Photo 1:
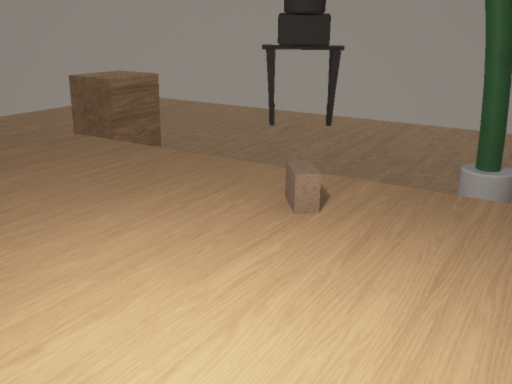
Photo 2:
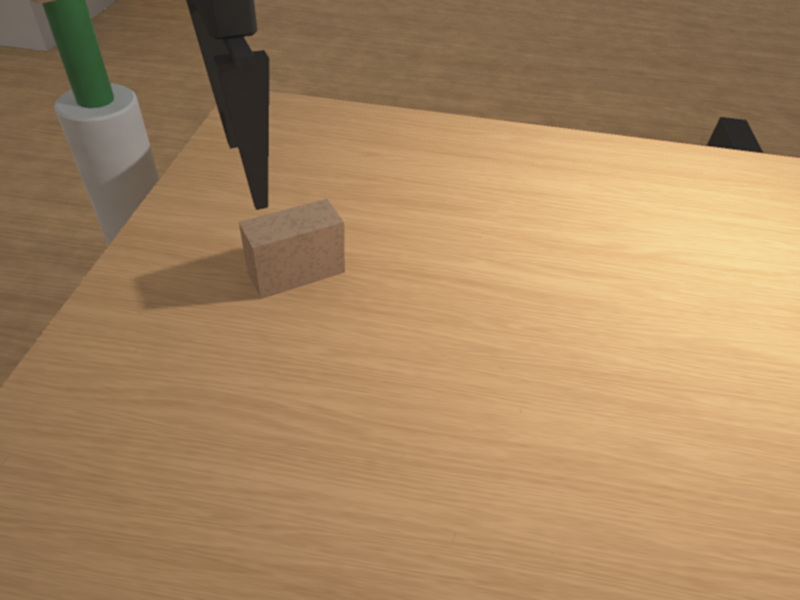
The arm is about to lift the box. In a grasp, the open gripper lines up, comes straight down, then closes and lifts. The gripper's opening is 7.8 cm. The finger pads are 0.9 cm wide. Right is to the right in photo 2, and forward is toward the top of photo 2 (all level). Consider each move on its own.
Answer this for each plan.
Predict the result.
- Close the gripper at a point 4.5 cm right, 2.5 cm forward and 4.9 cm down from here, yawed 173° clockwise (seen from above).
The fingers miss it, and close on air.
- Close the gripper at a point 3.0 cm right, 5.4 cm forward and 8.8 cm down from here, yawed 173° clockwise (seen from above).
A finger hits the box on the way in.
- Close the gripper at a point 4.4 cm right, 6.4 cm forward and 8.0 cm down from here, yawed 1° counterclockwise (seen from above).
A finger hits the box on the way in.
